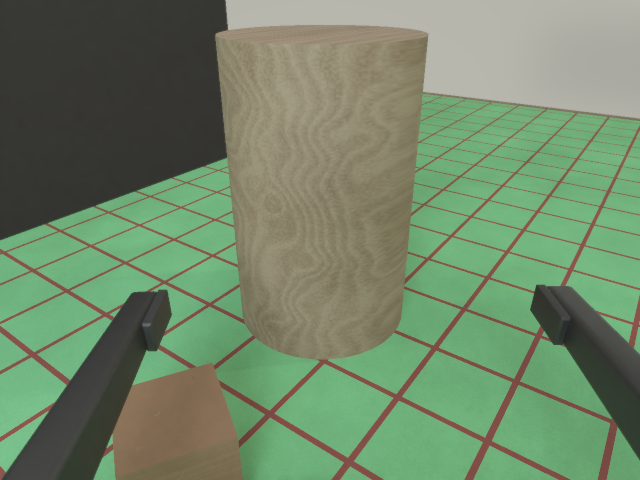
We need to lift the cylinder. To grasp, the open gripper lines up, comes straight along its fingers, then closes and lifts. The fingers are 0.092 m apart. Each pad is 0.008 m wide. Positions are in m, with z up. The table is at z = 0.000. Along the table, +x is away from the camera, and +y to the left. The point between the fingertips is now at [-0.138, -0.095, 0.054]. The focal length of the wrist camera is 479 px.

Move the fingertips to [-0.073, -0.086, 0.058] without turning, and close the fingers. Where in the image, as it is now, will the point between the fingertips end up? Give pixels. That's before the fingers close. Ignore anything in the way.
[315, 188]

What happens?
It's held firmly, and lifts cleanly.

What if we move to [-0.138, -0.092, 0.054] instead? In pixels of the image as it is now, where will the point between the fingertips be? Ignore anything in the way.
[340, 299]

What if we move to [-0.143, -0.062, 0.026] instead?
[228, 392]

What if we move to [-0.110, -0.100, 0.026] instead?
[358, 320]

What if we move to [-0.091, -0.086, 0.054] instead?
[317, 218]
